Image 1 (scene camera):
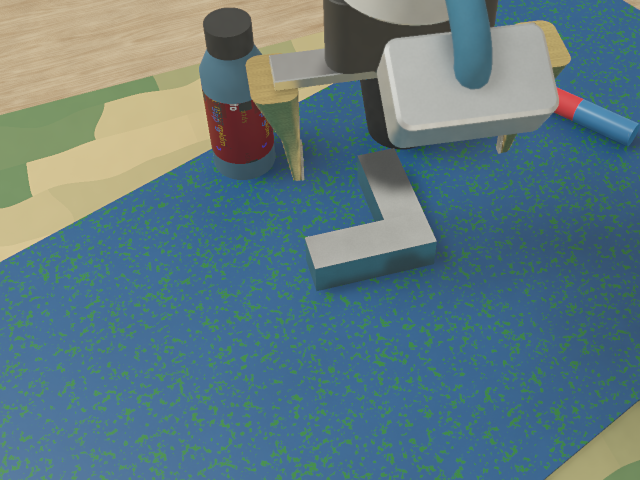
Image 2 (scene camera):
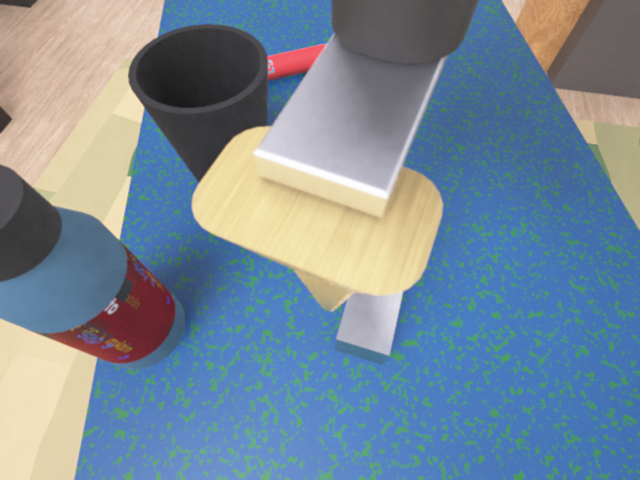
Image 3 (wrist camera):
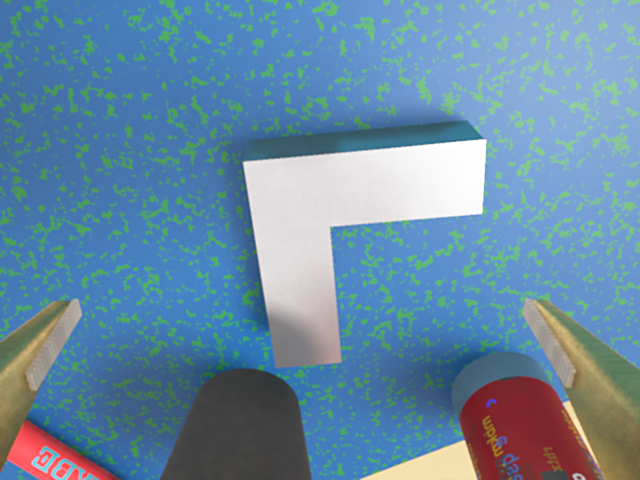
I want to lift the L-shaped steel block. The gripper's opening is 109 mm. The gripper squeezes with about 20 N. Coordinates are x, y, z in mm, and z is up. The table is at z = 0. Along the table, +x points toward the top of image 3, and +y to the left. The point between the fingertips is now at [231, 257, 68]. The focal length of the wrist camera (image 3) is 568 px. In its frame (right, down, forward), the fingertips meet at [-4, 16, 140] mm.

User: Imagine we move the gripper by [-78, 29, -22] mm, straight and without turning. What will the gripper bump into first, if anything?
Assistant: Nothing

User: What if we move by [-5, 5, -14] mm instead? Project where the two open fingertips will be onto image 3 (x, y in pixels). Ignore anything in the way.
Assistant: [85, 294] and [486, 293]
